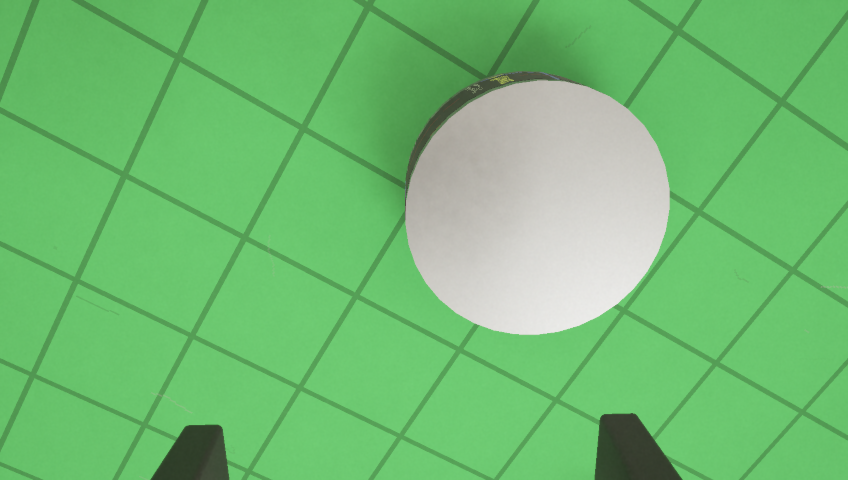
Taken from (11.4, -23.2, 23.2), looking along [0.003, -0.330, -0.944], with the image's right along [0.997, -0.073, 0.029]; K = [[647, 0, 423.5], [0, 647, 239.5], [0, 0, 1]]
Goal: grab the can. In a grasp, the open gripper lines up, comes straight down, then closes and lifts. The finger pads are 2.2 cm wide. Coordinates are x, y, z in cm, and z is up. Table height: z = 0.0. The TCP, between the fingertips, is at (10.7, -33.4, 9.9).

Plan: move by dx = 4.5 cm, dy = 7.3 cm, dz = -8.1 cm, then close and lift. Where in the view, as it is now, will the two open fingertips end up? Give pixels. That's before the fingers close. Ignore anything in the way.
(390, 102) and (666, 98)

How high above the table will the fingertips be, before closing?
1.8 cm

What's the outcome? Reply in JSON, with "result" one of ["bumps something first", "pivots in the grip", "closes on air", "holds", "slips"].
{"result": "slips"}

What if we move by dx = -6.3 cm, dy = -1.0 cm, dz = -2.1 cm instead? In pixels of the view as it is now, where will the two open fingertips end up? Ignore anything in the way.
(26, 459) and (352, 449)

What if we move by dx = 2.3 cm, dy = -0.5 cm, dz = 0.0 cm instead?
(323, 470) and (687, 459)
